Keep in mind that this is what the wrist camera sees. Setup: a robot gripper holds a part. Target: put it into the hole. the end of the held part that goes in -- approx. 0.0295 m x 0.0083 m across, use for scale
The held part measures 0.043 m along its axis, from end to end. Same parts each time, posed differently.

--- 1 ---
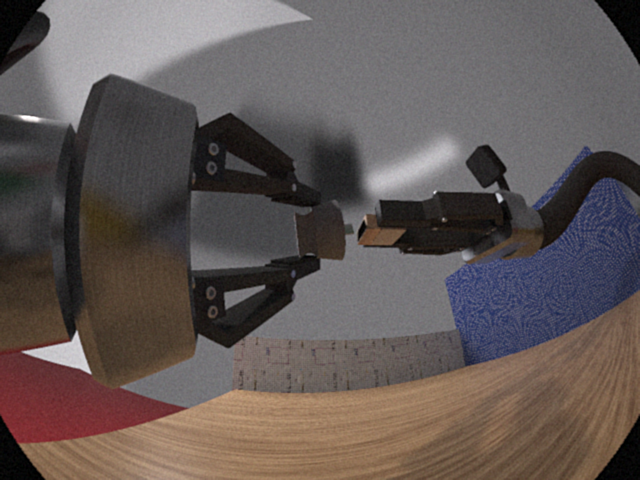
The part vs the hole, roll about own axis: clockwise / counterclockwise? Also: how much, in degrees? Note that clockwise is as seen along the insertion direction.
Clockwise, 24°

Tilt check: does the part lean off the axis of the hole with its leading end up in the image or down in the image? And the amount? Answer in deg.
Up, 7°
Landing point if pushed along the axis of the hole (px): (360, 229)

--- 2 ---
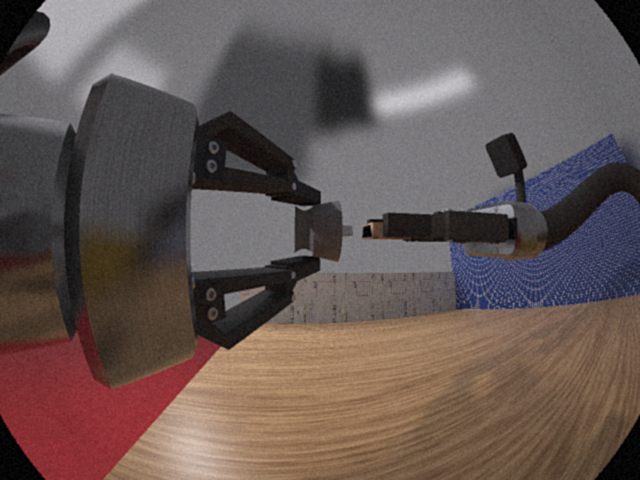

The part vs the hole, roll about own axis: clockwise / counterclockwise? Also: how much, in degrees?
0°

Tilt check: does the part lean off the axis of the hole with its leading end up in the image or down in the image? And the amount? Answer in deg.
0°
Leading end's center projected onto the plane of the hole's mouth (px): (366, 231)

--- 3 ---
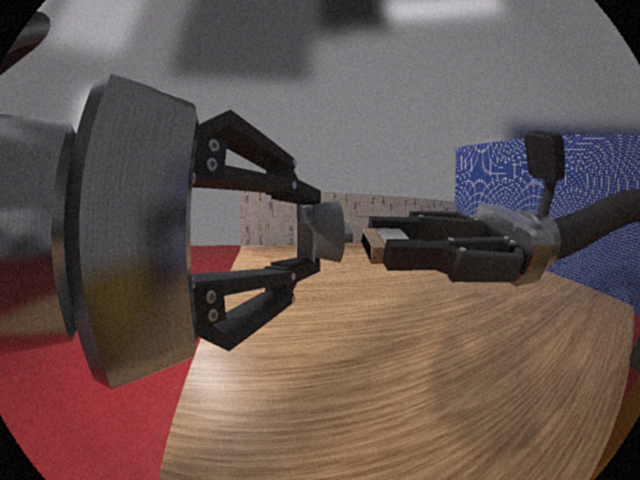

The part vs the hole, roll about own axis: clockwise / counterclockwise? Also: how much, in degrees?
Clockwise, 3°

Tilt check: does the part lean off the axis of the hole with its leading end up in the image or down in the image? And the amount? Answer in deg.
Up, 1°
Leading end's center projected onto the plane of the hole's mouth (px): (359, 230)

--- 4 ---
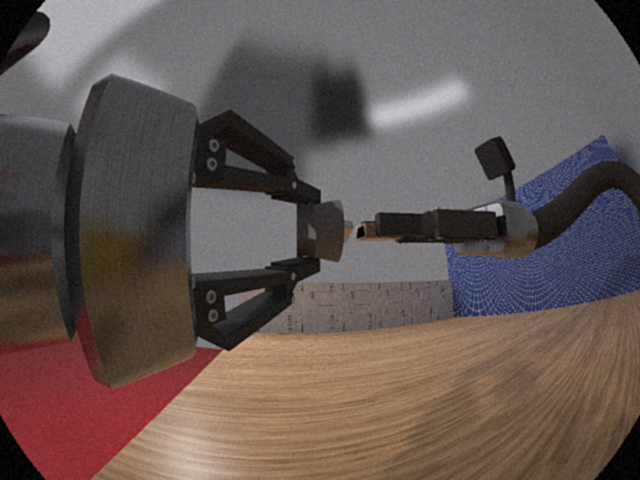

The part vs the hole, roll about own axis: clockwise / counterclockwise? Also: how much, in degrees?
Counterclockwise, 21°

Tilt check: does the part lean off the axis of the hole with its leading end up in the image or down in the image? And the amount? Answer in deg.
Up, 1°
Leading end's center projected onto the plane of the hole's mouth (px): (362, 231)

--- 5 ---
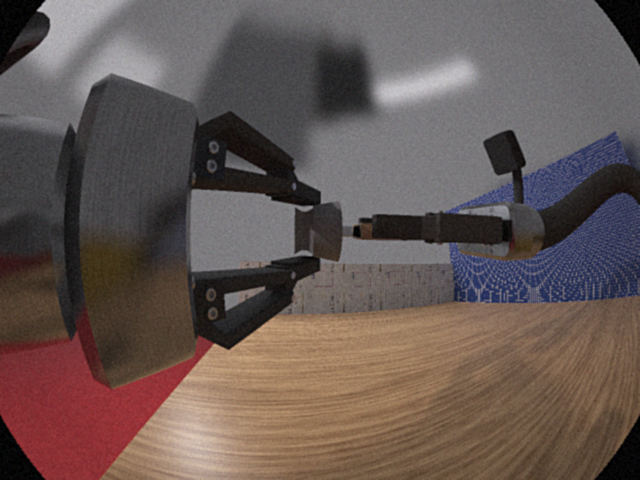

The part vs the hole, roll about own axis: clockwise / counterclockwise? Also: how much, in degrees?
0°

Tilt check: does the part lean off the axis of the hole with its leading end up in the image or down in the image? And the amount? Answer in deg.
0°
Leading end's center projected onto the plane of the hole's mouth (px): (356, 231)

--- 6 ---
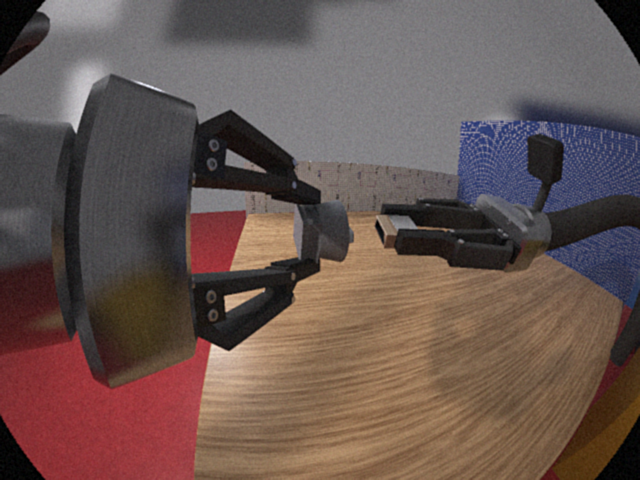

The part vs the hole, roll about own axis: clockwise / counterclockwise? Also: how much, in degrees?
Counterclockwise, 4°

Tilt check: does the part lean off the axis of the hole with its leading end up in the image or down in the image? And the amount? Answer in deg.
Up, 1°
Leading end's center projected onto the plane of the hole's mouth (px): (378, 230)

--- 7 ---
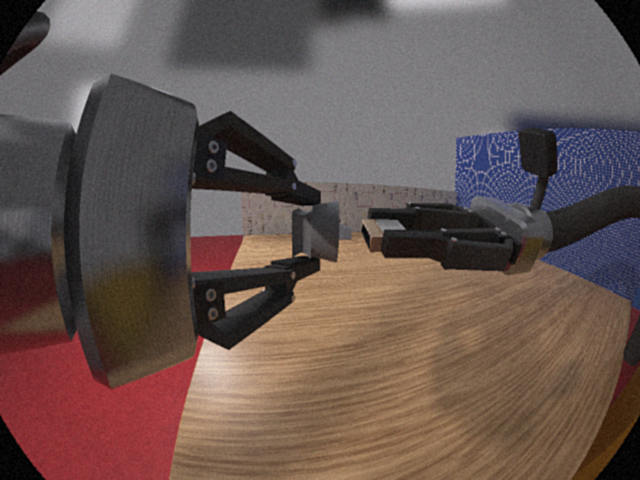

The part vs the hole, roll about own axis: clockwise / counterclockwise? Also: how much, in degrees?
Counterclockwise, 16°

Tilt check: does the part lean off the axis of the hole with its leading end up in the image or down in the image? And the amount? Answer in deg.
Down, 1°
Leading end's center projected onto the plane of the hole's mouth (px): (364, 231)
